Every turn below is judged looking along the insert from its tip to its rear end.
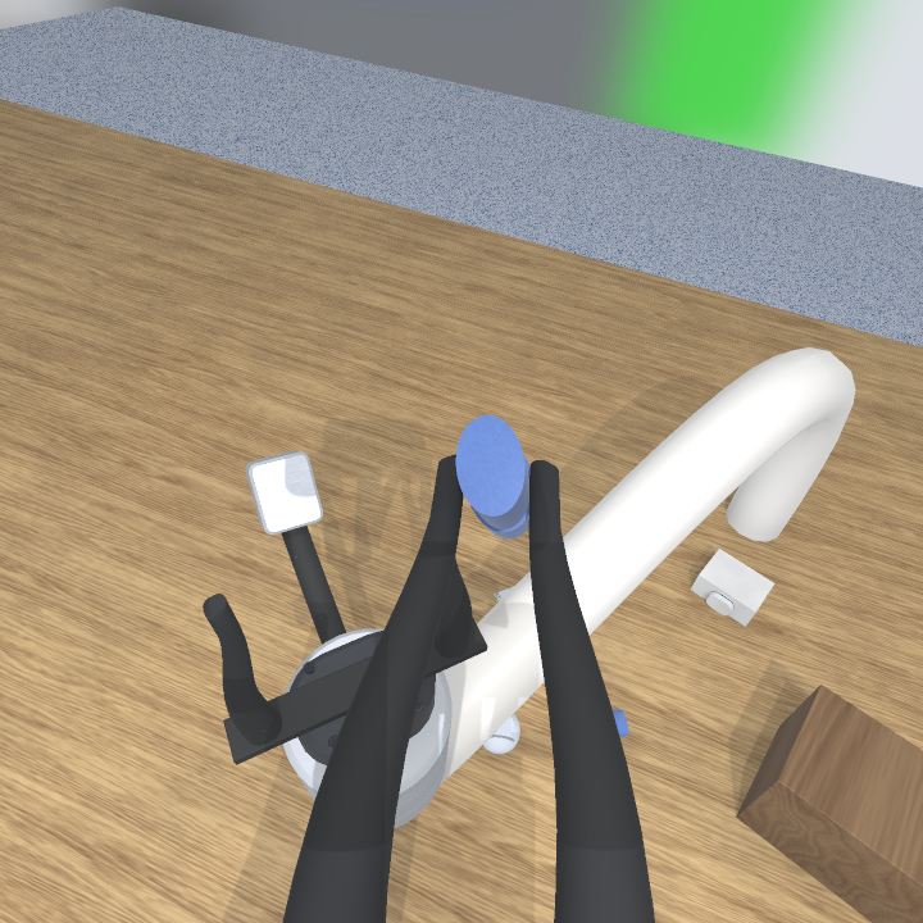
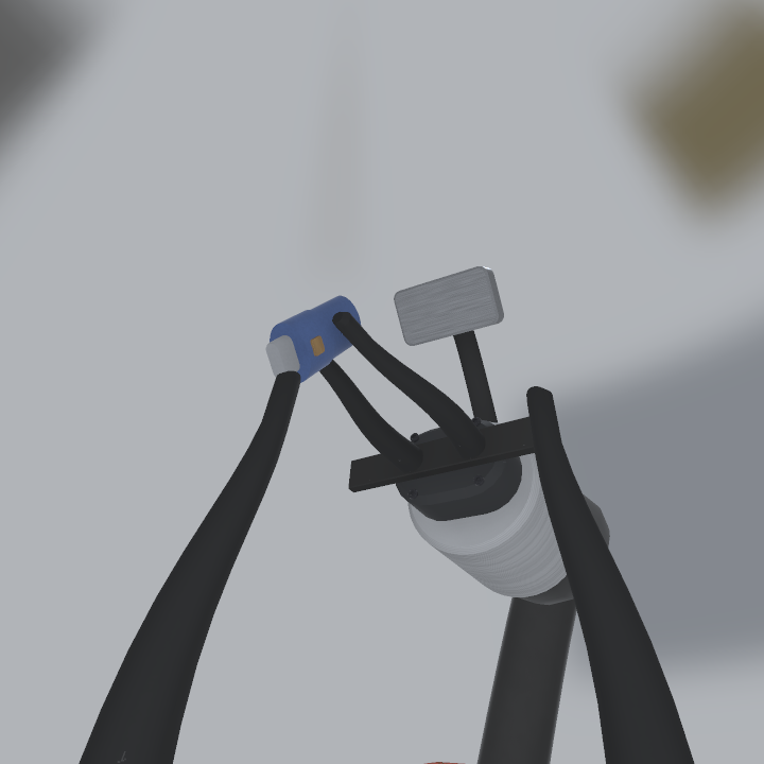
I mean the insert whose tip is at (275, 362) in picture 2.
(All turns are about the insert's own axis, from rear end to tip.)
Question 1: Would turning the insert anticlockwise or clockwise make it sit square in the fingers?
Anticlockwise

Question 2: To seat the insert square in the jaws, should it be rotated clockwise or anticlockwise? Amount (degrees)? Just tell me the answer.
Anticlockwise, 10.3 deg
